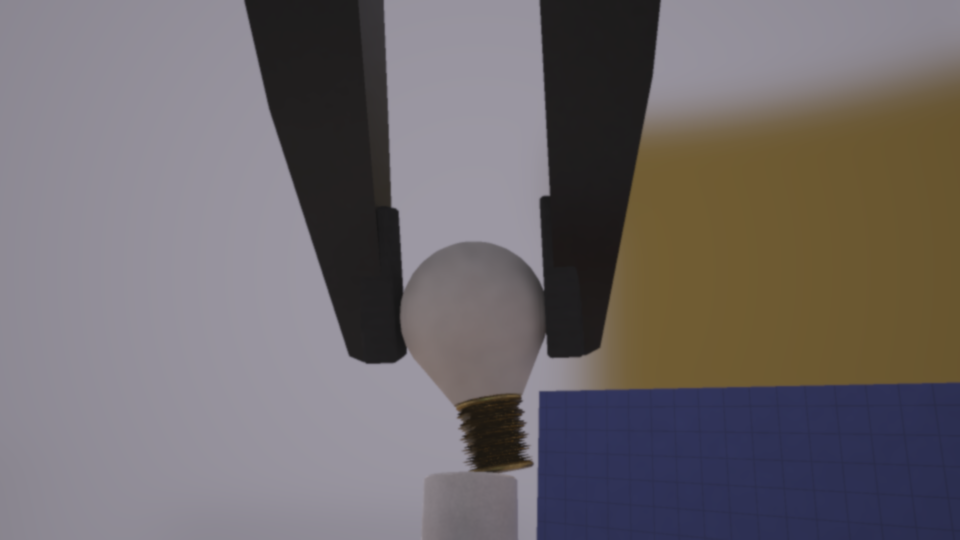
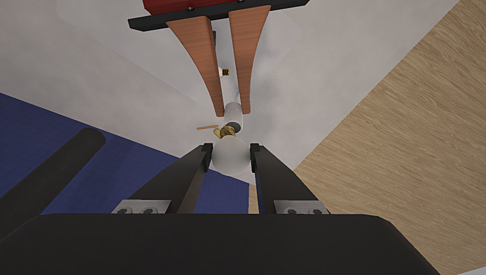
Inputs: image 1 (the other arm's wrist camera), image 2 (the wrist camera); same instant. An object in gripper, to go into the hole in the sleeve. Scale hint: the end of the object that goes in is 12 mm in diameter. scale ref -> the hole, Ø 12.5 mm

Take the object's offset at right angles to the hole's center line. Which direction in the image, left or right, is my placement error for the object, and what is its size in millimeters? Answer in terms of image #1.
Right, 4.9 mm
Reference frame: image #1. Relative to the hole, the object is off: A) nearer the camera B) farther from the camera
B
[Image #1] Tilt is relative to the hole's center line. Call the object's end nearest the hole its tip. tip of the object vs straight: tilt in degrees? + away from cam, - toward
+6°
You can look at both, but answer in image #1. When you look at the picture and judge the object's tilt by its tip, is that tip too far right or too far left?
The tip is too far right.
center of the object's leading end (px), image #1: [500, 472]
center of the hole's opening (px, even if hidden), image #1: [470, 477]
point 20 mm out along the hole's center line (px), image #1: [472, 359]
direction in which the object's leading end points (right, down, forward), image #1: [0.16, 0.93, -0.32]
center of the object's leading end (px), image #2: [227, 131]
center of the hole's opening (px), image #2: [232, 127]
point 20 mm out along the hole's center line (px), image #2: [232, 147]
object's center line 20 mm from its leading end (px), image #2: [229, 148]
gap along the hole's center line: 1.2 mm
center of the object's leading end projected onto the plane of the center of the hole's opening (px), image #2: [227, 130]
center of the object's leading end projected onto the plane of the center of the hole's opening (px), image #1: [500, 479]
